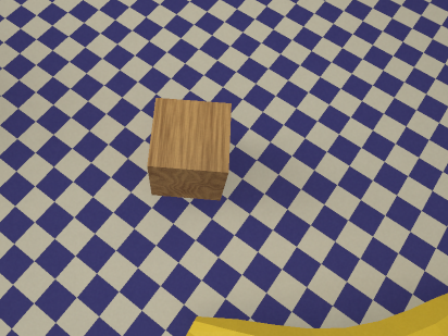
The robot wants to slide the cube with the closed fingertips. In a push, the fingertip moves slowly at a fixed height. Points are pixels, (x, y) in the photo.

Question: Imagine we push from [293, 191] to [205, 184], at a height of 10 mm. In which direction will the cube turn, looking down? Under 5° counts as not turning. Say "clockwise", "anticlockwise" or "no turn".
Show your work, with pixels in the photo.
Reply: In the photo, it goes mostly left.
The center of mass is at [189, 151]. Projected to the push's height, it's at [189, 157].
The push's line passes below the center of mass.
Pushing left, below the center of mass, turns it clockwise.
Answer: clockwise
